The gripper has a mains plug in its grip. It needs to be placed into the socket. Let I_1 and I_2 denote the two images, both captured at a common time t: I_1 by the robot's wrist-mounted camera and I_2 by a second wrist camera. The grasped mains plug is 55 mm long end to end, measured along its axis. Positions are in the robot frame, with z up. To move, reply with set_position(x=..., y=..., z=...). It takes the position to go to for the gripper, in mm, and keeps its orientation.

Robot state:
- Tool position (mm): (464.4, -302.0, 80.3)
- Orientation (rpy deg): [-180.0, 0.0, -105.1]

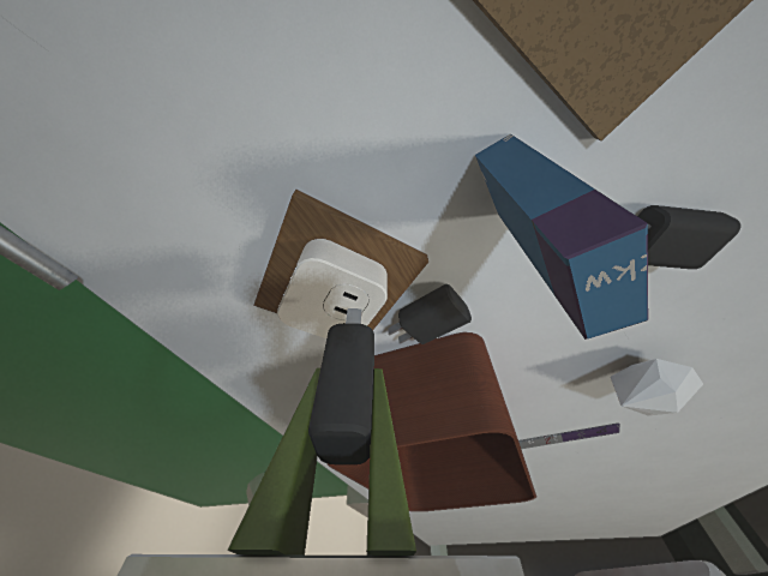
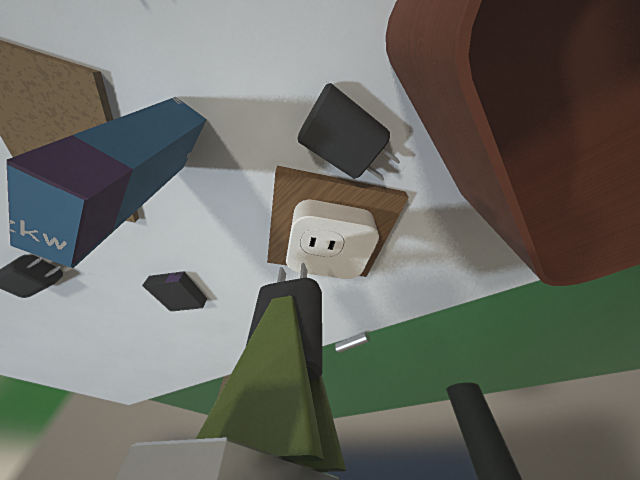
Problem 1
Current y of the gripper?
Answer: -302.0 mm

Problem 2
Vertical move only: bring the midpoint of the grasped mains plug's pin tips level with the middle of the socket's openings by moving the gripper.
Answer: set_position(x=464.4, y=-302.0, z=55.2)

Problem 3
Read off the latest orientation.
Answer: [-180.0, 0.0, -105.1]
